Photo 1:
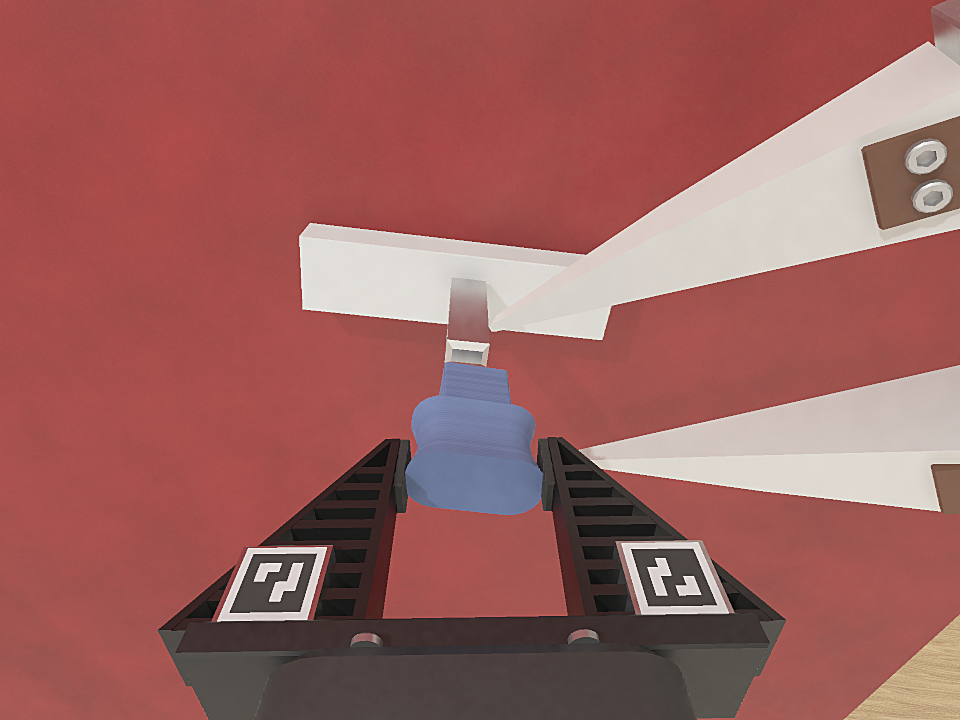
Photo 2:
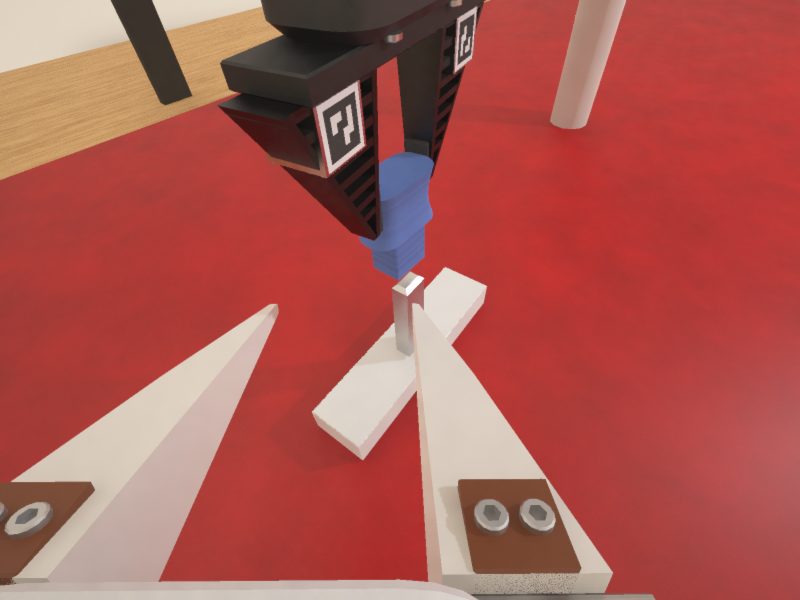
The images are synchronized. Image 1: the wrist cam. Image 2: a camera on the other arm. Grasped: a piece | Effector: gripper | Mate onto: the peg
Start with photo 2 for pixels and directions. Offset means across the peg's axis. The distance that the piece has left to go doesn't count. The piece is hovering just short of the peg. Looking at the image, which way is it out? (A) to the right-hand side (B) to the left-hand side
B
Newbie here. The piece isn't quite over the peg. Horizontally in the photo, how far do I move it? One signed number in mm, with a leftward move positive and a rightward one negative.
-3.5 mm
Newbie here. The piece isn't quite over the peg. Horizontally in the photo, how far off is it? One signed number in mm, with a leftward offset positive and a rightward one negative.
+3.5 mm
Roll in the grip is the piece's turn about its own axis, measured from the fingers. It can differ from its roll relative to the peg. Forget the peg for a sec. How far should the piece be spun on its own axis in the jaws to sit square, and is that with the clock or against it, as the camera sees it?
10 degrees against the clock
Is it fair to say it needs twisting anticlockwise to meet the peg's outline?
Yes
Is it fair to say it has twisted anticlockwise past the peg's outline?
No
